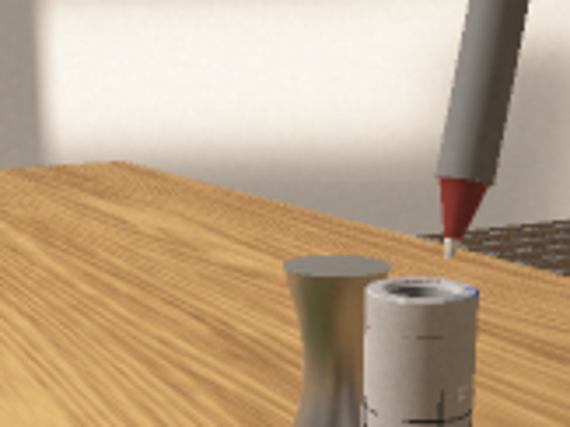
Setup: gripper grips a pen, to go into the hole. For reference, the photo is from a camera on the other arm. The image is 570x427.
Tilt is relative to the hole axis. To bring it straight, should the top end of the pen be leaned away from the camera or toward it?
Lean it 12 degrees toward the camera.
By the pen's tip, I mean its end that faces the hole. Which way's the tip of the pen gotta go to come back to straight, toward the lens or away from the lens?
Away
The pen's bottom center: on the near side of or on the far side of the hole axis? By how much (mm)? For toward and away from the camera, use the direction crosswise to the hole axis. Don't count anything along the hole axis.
Unclear from this view: probably between 11.0 mm to the near side and 1.0 mm to the far side. I'd look again from closer, or from another side.
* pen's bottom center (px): [449, 258]
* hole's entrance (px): [421, 288]
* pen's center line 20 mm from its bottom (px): [471, 143]
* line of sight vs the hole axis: 77 deg
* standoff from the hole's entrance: 7.3 mm
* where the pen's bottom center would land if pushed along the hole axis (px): [447, 300]
